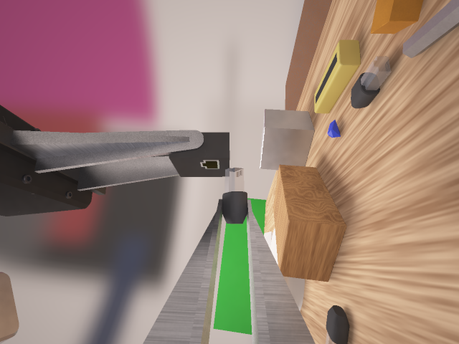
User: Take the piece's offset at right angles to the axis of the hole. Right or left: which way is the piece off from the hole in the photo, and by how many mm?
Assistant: Right, 14.2 mm
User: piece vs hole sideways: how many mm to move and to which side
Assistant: 14.2 mm, left
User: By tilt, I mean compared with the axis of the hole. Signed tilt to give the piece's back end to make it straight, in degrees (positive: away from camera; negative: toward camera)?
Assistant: -7°
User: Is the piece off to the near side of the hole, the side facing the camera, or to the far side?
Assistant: far
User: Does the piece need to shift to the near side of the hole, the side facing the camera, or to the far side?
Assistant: near
